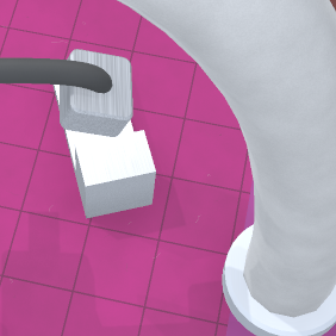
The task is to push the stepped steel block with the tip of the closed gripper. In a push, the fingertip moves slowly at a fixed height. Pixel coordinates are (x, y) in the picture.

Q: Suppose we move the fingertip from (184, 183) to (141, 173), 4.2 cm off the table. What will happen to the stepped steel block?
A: It slides, and turns clockwise by about 10° (seen from above).

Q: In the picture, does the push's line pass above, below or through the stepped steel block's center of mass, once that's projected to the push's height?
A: Below it

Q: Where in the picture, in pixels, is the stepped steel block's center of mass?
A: (107, 155)

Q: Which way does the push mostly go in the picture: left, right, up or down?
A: left
